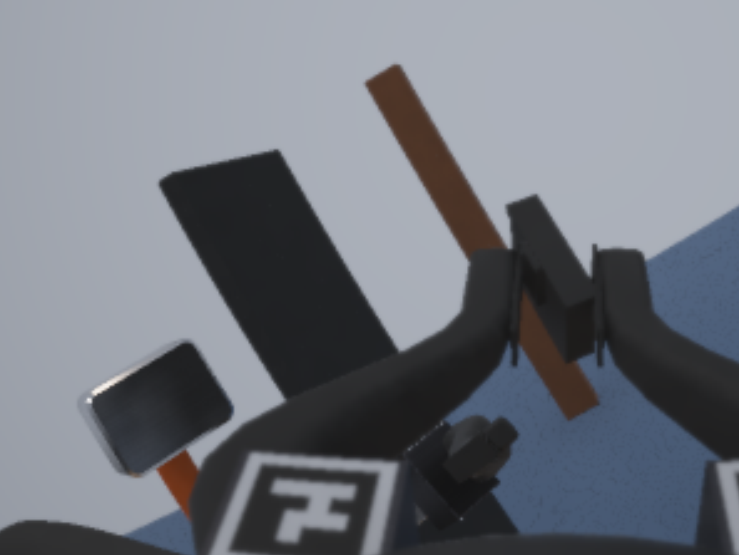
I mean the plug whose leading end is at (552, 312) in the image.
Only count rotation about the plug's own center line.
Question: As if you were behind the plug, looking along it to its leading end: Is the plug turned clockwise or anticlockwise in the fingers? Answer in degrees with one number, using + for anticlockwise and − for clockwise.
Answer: 25.6
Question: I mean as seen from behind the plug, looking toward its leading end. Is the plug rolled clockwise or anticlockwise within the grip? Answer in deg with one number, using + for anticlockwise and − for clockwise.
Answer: 25.6
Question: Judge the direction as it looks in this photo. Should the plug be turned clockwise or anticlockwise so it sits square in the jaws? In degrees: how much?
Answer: clockwise, 25.6°
